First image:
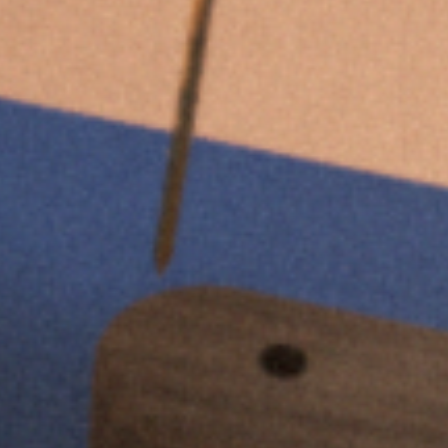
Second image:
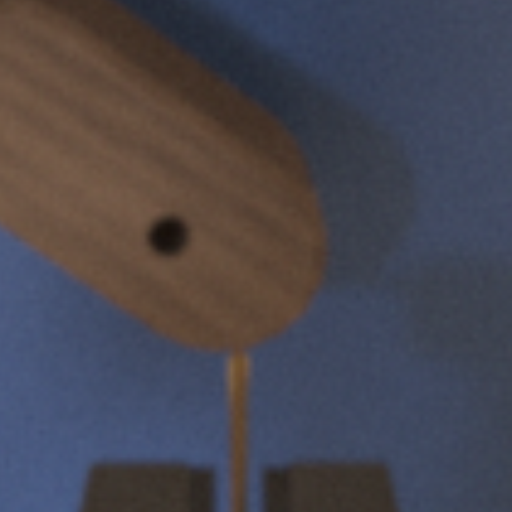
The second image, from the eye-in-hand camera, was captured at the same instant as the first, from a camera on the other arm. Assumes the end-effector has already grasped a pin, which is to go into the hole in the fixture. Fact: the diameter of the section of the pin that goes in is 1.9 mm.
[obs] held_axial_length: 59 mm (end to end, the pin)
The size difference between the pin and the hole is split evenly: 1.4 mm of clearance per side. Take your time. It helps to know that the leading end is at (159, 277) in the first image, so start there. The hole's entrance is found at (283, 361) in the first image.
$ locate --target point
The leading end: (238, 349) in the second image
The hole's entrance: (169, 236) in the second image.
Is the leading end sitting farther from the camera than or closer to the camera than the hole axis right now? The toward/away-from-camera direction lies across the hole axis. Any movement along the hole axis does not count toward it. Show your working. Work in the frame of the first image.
The first image: leading end at (159, 277), hole at (283, 361)
The second image: leading end at (238, 349), hole at (169, 236)
Let g be the gap along the axis, d the offset away from the first image's camera, and s the offset to the right in the first image
s ≈ -12.1 mm
In the first image it looks 6.1 mm out along the axis: 0.72 g + 0.69 d + 0.03 s = 6.1
In the second image it looks 6.5 mm across the axis (right is positive): -0.55 d - 0.84 s = 6.5
Solving: g = 2.6 mm, d = 6.7 mm
Answer: farther
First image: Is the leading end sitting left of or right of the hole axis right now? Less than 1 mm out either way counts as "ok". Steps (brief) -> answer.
Leading end at (159, 277), hole at (283, 361)
Gap along the axis ≈ 2.4 mm
Pushed straight in, it lands at (157, 296)
Its miss has a component of 132.1 px left
Scale that way ≈ 10.89 px/mm
Offset = 132.1 / 10.89 = 12.1 mm
Answer: left
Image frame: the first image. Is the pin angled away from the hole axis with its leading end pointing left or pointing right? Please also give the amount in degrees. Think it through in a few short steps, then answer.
Leading end at (159, 277)
20 mm back along its center line: (186, 105)
If it were straight, that would be at (175, 107)
The difference has a component of 11.1 px right
At about 11.51 px/mm, that's 11.1 / 11.51 = 1.0 mm
Its back end leans asin(1.0 / 20) = 3° that way, so its leading end points left
Answer: left, 3°
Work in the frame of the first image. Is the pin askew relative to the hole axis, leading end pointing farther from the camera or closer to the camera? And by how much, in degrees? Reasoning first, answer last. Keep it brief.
If it were straight, the pin would be seen about 48° from end-on
It's seen about 49° from end-on
Its back end leans 49 - 48 = 1° farther from the camera, so its leading end points closer to the camera
Answer: closer, 1°
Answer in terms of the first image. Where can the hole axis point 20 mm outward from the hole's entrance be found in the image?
(307, 194)
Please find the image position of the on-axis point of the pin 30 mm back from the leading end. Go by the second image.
(238, 477)
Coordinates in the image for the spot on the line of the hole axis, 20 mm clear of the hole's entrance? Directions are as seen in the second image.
(173, 307)
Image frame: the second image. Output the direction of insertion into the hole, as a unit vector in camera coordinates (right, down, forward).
[-0.06, -0.31, 0.95]
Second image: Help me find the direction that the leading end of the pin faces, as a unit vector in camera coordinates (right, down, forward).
[0.00, -0.31, 0.95]
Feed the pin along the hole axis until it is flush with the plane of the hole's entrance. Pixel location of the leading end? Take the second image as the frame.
(237, 340)
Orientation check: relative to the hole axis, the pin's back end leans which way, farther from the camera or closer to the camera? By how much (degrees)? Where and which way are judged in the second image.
0°
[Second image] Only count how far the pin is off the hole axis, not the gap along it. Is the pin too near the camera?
No
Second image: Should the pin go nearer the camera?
Yes
